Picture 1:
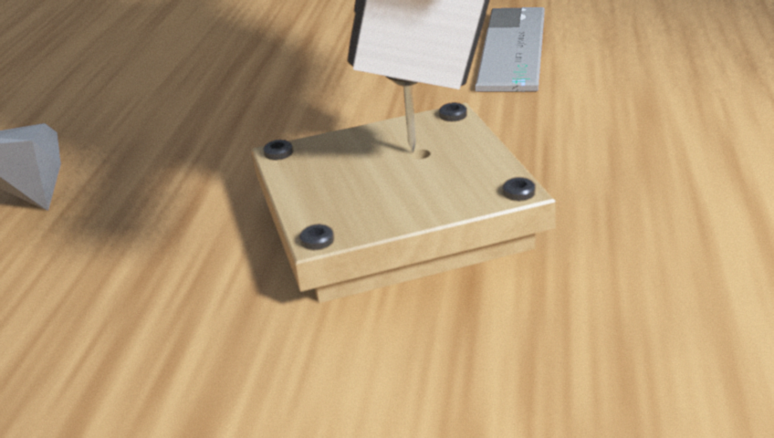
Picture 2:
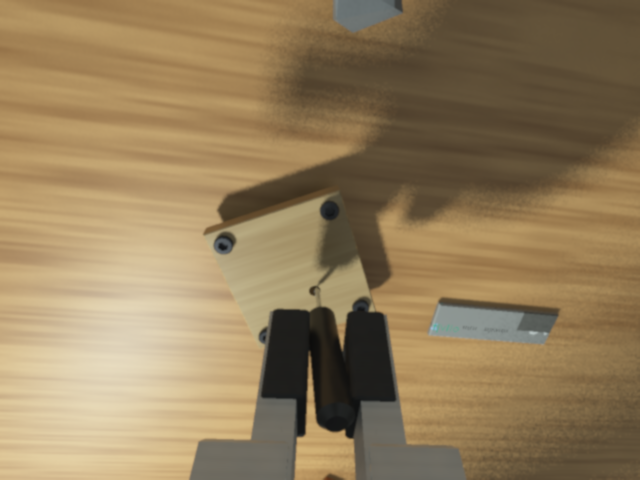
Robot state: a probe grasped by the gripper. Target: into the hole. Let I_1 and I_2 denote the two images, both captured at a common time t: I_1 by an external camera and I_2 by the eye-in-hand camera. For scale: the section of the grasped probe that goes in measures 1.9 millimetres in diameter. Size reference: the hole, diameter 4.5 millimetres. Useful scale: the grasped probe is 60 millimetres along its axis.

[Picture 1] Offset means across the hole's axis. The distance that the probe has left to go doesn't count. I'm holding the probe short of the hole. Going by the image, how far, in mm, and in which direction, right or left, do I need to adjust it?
1.7 mm, right

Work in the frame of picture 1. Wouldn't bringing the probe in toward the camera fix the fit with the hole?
Yes
